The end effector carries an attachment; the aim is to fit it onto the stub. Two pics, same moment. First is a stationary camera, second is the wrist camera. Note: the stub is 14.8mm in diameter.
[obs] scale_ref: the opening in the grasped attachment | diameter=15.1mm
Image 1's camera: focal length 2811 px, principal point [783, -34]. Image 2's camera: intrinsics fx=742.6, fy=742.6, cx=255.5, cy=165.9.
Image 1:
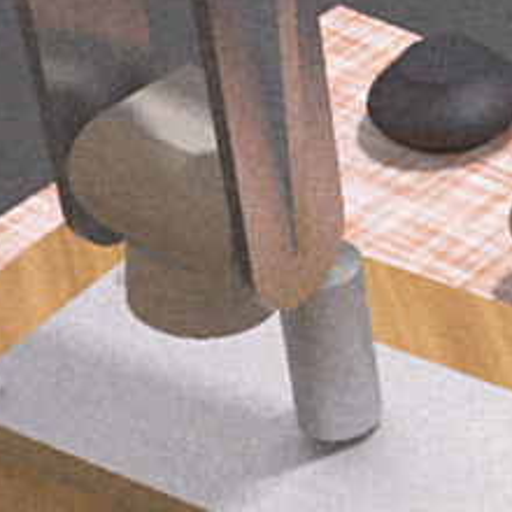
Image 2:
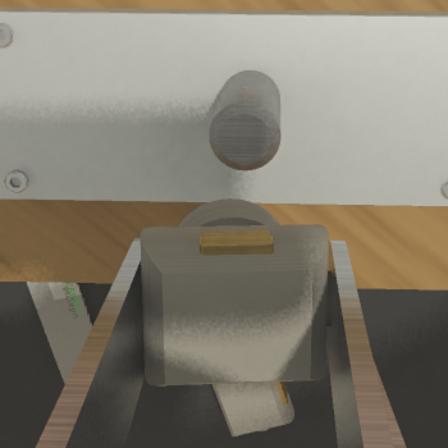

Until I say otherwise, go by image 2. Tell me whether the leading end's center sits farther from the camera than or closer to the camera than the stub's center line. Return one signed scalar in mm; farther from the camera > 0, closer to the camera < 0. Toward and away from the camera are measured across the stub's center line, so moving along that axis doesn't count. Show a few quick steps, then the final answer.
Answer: Image 2: leading end at [229, 255], stub at [244, 139]
Image 1: leading end at [204, 294], stub at [315, 253]
Let g be the gap along the axis, d the offset away from image 2's camera, and s the offset to the right in image 2
s ≈ 0.4 mm
In image 2 it looks 24.0 mm out along the axis: 0.3 g + 0.96 d = 24.0
In image 1 it looks -3.4 mm out along the axis: 0.82 g - 0.36 d - 0.45 s = -3.4
Solving: g = 6.2 mm, d = 23.1 mm
Final answer: +23.1
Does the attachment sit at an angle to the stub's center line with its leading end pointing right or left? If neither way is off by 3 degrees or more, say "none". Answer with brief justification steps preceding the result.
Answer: Leading end at [229, 255]
30 mm back along its center line: [237, 318]
If it were straight, that would be at [218, 334]
The difference has a component of 16.1 px right
At about 6.0 px/mm, that's 16.1 / 6.0 = 2.7 mm
Its rear end leans asin(2.7 / 30) = 5° that way, so its leading end points left
Final answer: left
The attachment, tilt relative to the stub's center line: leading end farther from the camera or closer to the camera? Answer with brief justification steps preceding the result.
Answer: Leading end at [229, 255]
30 mm back along its center line: [237, 318]
If it were straight, that would be at [218, 334]
The difference has a component of 17.7 px closer to the camera
At about 5.24 px/mm, that's 17.7 / 5.24 = 3.4 mm
Its rear end leans asin(3.4 / 30) = 7° that way, so its leading end points farther from the camera
Final answer: farther
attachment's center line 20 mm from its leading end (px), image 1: [205, 188]
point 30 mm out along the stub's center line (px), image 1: [292, 101]
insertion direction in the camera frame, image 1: [0.04, 0.86, 0.51]
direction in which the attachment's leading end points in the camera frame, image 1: [-0.10, 0.87, 0.47]
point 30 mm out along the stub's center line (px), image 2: [236, 192]
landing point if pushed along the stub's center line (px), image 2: [231, 242]
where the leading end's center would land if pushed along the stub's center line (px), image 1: [210, 325]
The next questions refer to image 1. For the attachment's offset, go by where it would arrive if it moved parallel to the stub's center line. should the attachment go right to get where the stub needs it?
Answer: yes
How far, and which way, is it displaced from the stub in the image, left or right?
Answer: 18.3 mm left
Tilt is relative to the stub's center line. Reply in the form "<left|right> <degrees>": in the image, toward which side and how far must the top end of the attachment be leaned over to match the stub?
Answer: left 8
